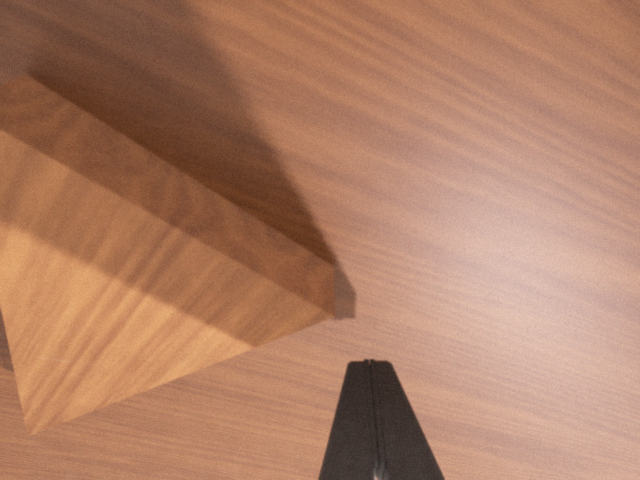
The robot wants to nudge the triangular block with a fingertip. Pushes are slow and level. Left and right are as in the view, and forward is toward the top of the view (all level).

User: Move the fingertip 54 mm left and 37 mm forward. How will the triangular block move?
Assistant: It slides, and turns counterclockwise by about 30° (seen from above).

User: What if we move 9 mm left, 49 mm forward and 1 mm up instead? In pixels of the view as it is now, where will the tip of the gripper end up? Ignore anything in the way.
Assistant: (344, 236)

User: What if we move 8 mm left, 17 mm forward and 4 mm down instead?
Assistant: (343, 319)

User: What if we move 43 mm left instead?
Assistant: (220, 367)
